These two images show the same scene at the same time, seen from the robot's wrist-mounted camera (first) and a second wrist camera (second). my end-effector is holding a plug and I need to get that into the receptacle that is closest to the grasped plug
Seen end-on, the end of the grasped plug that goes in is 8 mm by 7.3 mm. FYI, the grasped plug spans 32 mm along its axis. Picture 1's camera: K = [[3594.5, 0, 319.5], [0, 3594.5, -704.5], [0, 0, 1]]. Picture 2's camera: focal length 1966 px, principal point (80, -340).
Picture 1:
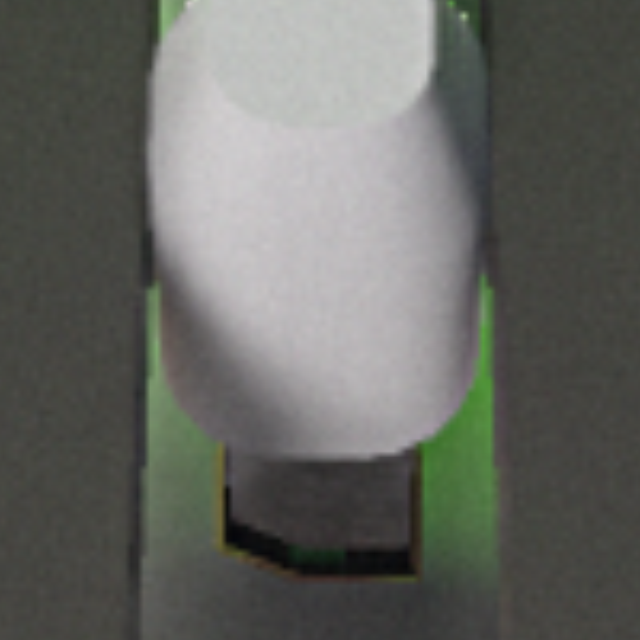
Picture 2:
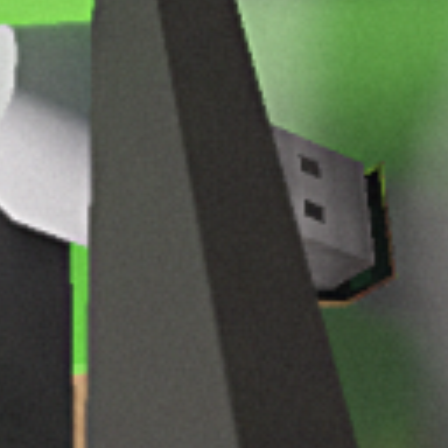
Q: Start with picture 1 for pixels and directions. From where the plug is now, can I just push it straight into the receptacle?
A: Yes. It's lined up and straight, so guide it straight in.
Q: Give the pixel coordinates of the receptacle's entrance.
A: (318, 477)
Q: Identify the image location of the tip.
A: (318, 458)
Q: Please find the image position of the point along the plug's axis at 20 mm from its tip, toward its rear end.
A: (319, 203)
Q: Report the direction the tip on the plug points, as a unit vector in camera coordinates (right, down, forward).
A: [0.00, 0.71, 0.70]
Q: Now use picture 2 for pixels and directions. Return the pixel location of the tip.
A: (337, 234)
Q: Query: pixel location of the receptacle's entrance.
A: (348, 242)
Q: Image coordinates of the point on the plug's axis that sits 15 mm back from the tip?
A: (177, 169)
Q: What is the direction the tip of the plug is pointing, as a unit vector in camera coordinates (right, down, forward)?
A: [0.80, 0.43, 0.43]
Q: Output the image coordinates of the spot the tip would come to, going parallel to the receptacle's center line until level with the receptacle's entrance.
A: (348, 238)
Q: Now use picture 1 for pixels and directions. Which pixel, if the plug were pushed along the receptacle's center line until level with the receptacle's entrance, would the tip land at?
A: (318, 471)
